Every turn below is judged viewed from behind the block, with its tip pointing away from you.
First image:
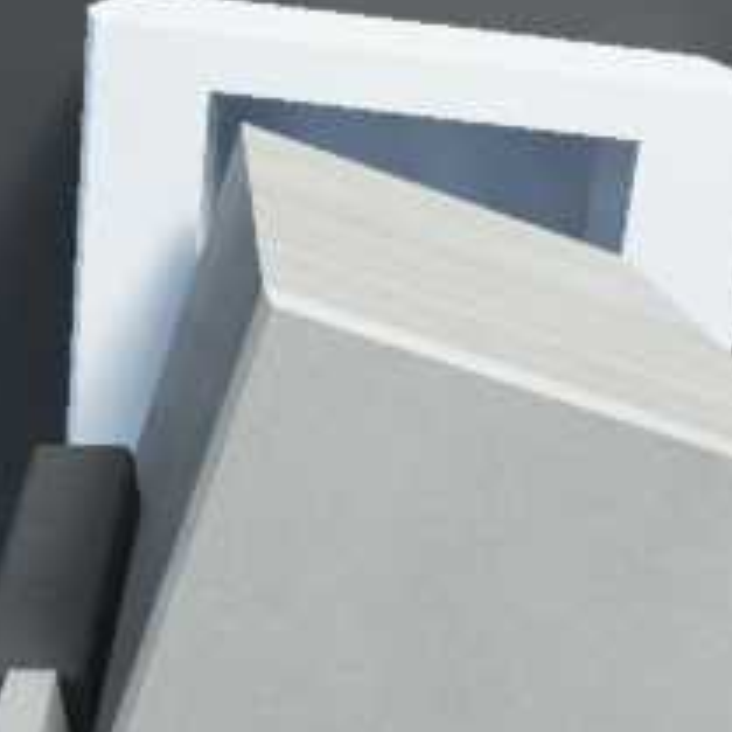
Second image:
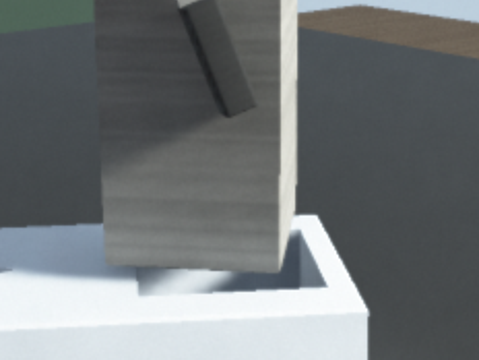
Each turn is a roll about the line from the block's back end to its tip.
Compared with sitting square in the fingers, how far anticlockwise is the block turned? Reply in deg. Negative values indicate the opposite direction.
-20
